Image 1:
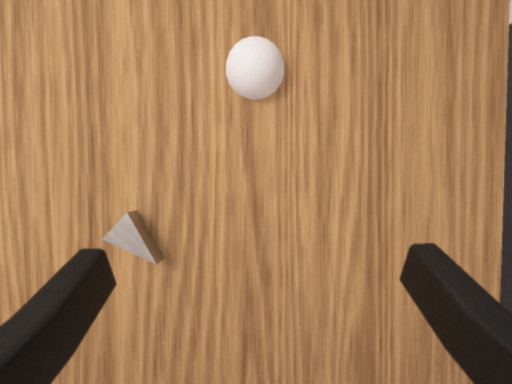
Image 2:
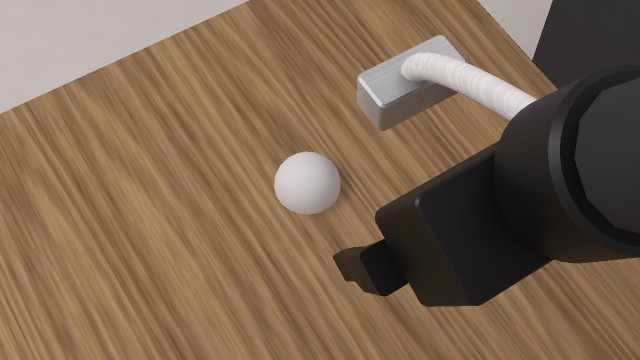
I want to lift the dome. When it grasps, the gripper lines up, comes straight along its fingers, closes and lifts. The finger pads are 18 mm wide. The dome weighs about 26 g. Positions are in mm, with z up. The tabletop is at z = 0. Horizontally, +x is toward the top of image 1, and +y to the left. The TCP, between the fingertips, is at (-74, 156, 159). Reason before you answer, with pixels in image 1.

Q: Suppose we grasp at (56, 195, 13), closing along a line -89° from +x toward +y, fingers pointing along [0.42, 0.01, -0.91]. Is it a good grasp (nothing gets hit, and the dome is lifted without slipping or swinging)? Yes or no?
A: Open fingertips: (156, 70) and (272, 68)
Their height above the table: 13 mm
Way in: a finger hits the dome at (273, 68).
Answer: No
